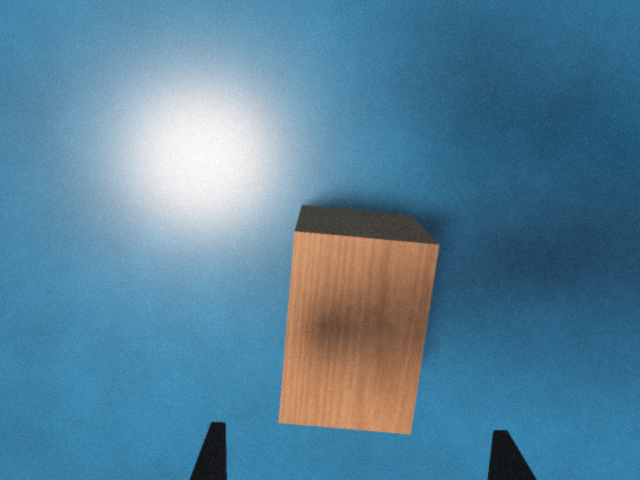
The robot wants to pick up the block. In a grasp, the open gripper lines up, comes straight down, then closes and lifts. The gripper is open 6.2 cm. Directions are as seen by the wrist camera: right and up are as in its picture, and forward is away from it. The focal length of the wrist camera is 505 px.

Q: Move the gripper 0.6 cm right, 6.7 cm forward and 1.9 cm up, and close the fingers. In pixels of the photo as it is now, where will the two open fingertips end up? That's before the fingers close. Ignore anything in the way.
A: (275, 330) and (442, 334)

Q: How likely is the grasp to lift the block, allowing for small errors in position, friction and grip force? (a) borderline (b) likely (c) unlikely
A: a
